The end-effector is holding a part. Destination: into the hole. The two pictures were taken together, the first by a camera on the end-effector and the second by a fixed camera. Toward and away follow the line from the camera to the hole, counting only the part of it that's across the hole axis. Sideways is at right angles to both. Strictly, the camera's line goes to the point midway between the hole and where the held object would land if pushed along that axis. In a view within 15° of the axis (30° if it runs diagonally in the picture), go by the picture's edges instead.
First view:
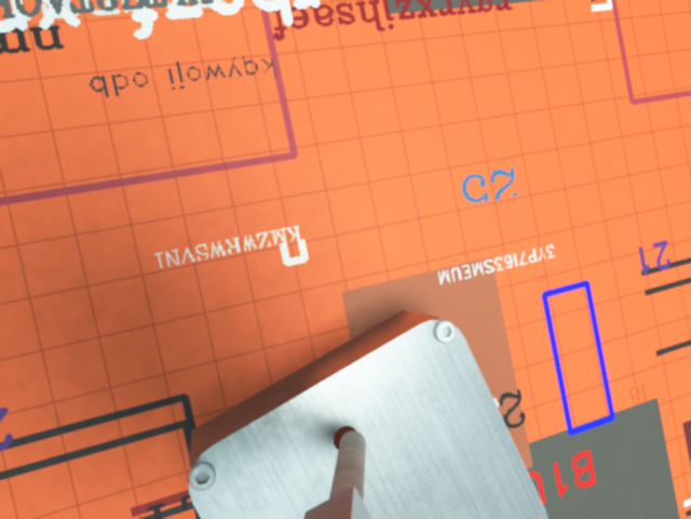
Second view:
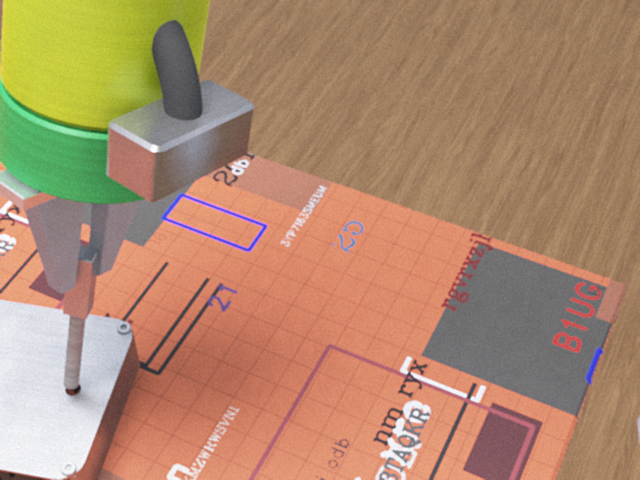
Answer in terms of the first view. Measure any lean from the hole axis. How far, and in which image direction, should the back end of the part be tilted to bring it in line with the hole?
19° to the right
